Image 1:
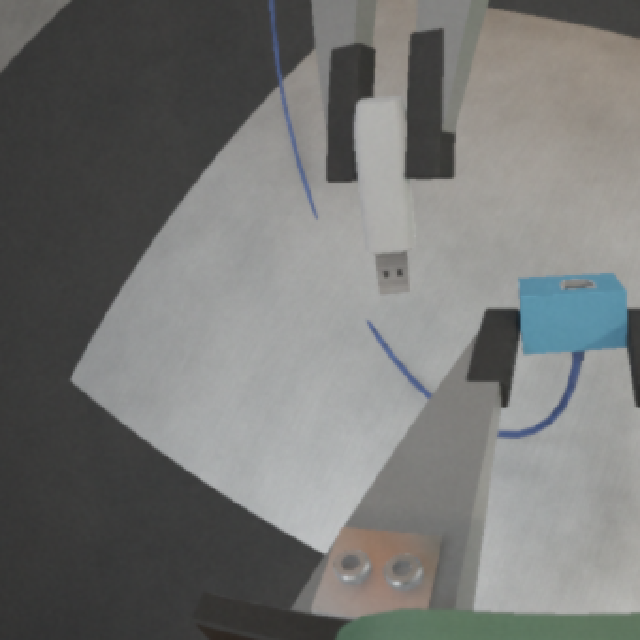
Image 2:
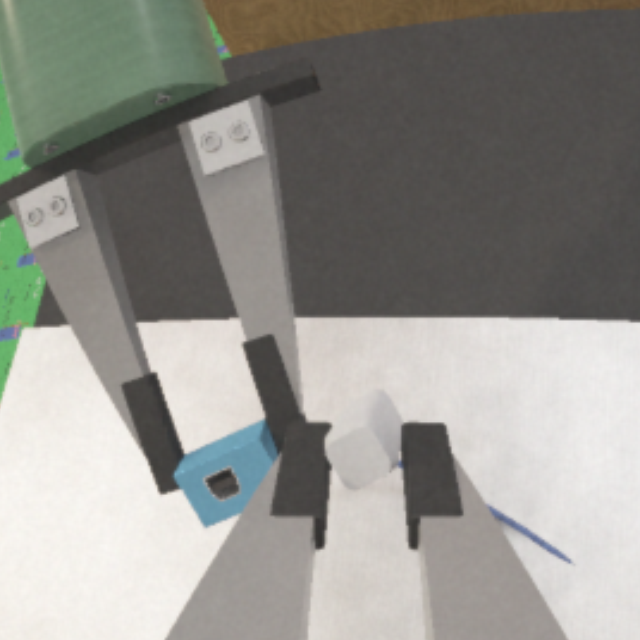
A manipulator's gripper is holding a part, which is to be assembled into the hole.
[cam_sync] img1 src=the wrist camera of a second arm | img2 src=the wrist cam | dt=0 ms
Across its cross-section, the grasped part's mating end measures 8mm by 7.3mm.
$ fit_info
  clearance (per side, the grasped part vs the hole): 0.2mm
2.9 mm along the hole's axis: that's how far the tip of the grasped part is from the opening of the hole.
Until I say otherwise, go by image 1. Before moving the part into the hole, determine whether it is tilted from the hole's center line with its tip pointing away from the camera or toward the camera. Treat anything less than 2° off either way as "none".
away

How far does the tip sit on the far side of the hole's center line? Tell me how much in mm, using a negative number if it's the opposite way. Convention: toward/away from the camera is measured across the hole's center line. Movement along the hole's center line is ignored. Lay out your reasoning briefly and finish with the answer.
Image 1: tip at [396, 287], hole at [576, 284]
Image 2: tip at [377, 410], hole at [223, 484]
Let g be the gap along the axis, d the offset away from image 1's camera, and s the offset to the right in image 1
s ≈ -47.8 mm
In image 1 it looks 0.3 mm out along the axis: 0.96 g + 0.27 d + 0.05 s = 0.3
In image 2 it looks 29.1 mm across the axis (right is positive): 0.78 d - 0.63 s = 29.1
Solving: g = 3.2 mm, d = -1.3 mm
=> -1.3

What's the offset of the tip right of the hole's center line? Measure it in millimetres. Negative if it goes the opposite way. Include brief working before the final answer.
Tip at [396, 287], hole at [576, 284]
Gap along the axis ≈ 2.9 mm
Pushed straight in, it lands at [397, 298]
Its miss has a component of 181.8 px left
Scale that way ≈ 3.8 px/mm
Offset = 181.8 / 3.8 = 47.8 mm
=> -47.8

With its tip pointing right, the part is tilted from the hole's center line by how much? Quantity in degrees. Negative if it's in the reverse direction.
-1
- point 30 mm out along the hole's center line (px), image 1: [574, 171]
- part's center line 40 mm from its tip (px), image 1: [382, 134]
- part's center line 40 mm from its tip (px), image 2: [362, 448]
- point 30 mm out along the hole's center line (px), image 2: [202, 538]
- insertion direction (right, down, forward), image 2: [-0.02, -0.38, 0.93]
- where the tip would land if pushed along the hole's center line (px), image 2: [377, 406]

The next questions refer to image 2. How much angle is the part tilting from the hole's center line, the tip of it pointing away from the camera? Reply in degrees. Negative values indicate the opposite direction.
7
